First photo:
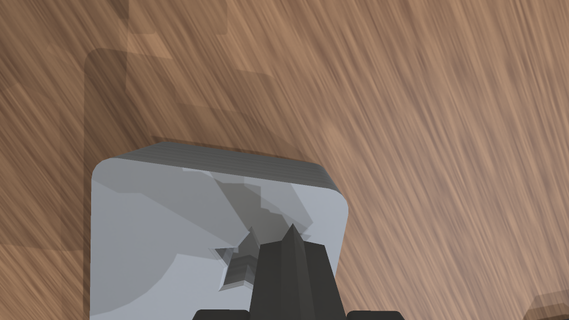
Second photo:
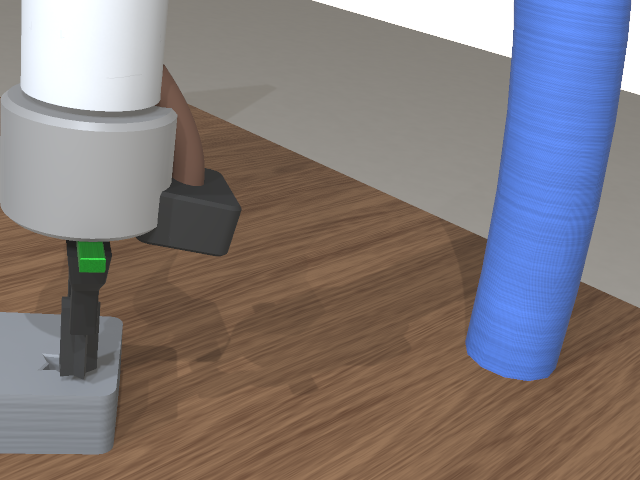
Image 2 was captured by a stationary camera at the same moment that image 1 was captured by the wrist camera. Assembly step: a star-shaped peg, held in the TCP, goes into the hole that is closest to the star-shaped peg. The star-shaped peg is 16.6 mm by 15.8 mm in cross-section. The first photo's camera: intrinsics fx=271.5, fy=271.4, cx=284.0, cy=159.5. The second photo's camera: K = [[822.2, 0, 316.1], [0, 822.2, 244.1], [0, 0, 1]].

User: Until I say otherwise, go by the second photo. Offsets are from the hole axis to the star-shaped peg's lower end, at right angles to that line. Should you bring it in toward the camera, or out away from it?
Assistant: Out away from it

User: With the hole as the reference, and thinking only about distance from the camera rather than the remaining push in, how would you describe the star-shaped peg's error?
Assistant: Closer to the camera than the target

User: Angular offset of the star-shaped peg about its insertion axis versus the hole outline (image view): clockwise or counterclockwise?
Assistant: counterclockwise

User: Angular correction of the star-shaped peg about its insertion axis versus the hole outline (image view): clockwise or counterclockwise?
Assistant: clockwise

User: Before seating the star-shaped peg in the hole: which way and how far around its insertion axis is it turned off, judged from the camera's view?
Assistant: counterclockwise 8°

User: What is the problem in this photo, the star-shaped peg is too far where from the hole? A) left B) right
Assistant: B

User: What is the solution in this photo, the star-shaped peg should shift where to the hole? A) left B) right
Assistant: A
